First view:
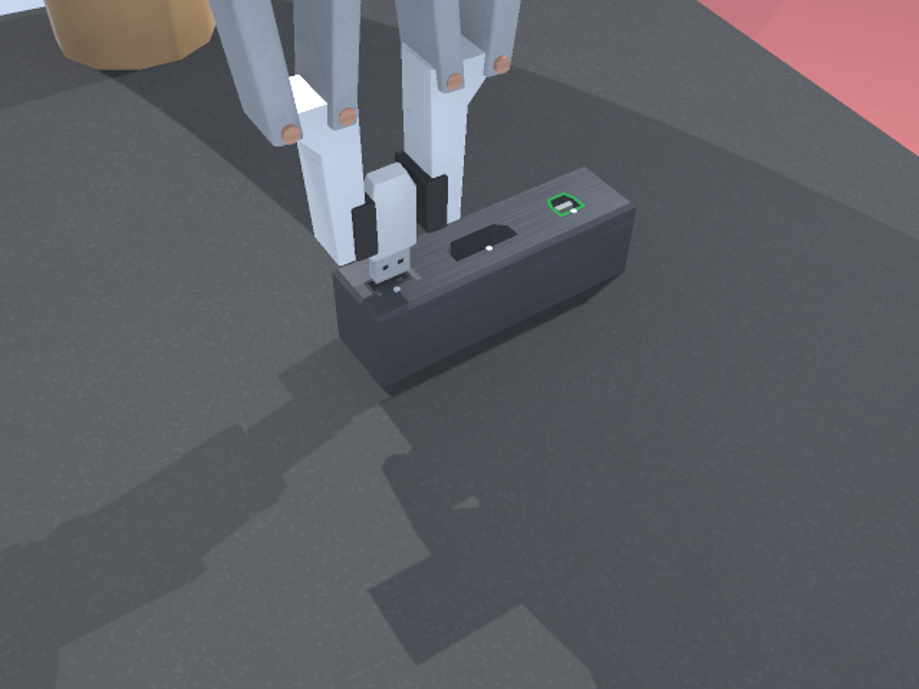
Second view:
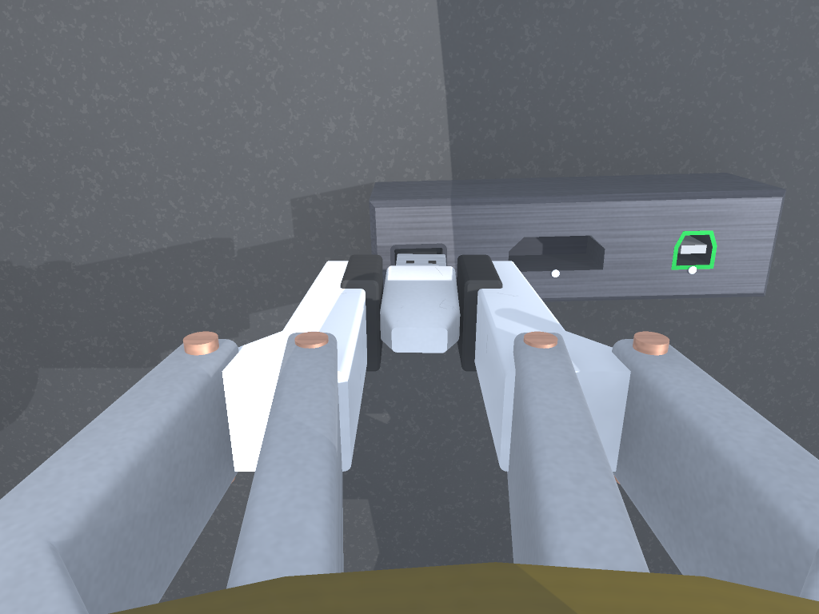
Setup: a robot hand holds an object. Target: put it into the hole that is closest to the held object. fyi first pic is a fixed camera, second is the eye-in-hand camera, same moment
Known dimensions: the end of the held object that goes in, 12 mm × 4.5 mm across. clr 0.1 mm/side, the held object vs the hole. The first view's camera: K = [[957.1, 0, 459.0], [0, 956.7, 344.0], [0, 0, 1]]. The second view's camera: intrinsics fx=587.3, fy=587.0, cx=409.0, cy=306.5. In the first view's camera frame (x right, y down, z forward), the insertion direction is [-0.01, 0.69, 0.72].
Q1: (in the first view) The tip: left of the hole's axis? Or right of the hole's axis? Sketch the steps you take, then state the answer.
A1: Tip at [389, 272], hole at [387, 280]
Gap along the axis ≈ 3.2 mm
Pushed straight in, it lands at [390, 280]
Its miss has a component of 2.2 px right
Scale that way ≈ 3.21 px/mm
Offset = 2.2 / 3.21 = 0.7 mm
=> Right

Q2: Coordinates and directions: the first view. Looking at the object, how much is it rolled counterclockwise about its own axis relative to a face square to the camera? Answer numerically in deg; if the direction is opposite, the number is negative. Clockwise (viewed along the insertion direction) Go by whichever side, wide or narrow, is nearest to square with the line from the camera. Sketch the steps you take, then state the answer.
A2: Across its tip, its midline runs from [372, 279] to [406, 265]
Square to the camera, that would run from [370, 273] to [409, 272]
So it's rolled about 29° counterclockwise
=> 29

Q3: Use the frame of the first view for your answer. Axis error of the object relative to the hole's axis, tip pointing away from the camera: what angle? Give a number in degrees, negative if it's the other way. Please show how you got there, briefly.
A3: Tip at [389, 272]
30 mm back along its center line: [387, 200]
If it were straight, that would be at [385, 194]
The difference has a component of 5.7 px towards the camera
At about 2.15 px/mm, that's 5.7 / 2.15 = 2.7 mm
Its tail end leans asin(2.7 / 30) = 5° that way, so its tip points away from the camera
=> 5
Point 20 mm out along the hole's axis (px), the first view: [385, 230]
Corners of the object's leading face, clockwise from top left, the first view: [369, 275], [402, 260], [410, 270], [376, 284]
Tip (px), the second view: [421, 262]
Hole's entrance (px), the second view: [418, 257]
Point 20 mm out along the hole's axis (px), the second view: [420, 282]
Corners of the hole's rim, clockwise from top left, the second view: [394, 248], [442, 247], [442, 265], [395, 266]
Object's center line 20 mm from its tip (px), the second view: [420, 295]
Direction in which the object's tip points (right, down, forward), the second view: [0.03, -0.44, 0.90]
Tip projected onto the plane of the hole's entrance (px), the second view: [421, 258]
